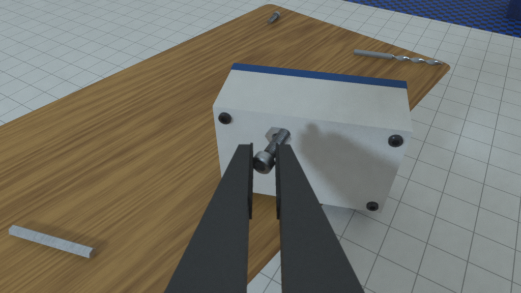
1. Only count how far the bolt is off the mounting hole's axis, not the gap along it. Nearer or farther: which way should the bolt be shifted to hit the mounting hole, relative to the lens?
Farther

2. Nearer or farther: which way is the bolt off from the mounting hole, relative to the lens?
Nearer

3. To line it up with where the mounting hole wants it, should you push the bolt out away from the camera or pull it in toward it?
Push out

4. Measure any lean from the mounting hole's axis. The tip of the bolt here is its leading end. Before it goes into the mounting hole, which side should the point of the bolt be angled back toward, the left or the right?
It should be angled back toward the left.

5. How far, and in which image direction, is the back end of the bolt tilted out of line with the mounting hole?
16° to the left

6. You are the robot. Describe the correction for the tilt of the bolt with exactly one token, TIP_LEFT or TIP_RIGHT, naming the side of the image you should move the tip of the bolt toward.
TIP_LEFT

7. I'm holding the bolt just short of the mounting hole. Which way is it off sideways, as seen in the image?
Right.
